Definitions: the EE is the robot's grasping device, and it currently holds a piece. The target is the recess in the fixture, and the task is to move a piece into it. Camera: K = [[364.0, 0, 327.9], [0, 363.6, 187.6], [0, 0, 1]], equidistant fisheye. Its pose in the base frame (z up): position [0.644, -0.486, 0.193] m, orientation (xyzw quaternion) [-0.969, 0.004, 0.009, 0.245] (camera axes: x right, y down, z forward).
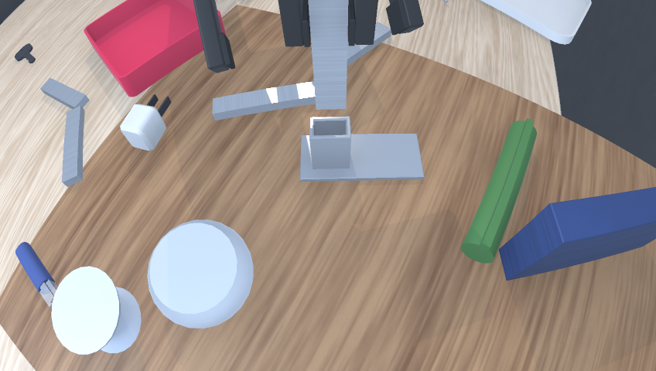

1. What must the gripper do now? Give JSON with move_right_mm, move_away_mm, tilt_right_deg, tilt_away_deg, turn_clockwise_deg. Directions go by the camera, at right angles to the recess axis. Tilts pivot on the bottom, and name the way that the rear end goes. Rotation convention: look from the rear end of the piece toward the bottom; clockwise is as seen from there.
{"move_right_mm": -0.7, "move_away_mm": -0.6, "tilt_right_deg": 0, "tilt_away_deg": 0, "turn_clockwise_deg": 0}
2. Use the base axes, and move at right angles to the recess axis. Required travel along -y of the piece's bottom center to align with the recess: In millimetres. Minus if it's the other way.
0.6
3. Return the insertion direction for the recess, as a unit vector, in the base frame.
[0.00, 0.00, -1.00]
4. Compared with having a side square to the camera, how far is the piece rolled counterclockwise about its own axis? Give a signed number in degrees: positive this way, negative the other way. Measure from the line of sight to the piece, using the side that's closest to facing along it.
0
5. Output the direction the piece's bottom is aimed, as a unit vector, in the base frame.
[0.00, 0.00, -1.00]
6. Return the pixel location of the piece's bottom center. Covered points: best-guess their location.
(330, 103)
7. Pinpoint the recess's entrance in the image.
(330, 126)
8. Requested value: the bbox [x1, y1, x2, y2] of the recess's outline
[314, 119, 346, 134]
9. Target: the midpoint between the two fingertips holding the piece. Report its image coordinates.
(329, 31)
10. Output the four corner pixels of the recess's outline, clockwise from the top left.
(314, 120), (345, 119), (346, 133), (314, 134)
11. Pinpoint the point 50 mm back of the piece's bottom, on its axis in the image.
(328, 24)
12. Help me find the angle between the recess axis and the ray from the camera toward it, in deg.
38°
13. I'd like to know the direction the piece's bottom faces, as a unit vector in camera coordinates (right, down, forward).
[0.02, 0.48, 0.88]
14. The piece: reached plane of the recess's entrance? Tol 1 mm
no
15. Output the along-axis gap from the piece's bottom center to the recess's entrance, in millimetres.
18.2 mm
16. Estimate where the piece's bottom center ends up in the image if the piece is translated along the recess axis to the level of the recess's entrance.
(331, 125)
